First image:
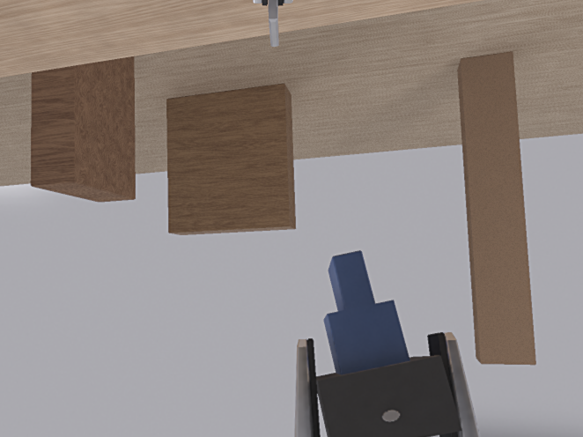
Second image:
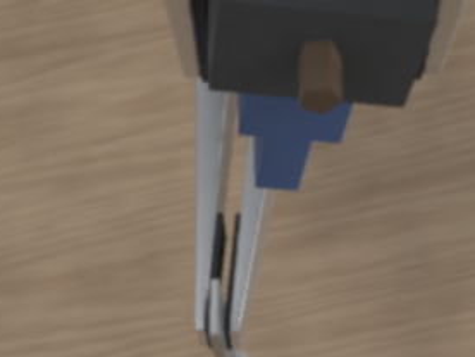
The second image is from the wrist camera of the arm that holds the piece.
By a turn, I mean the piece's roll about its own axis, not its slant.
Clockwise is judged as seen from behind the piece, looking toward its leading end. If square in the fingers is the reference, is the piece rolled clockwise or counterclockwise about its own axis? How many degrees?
0 degrees
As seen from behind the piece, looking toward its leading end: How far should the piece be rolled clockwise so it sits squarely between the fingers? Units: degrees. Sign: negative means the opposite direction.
0
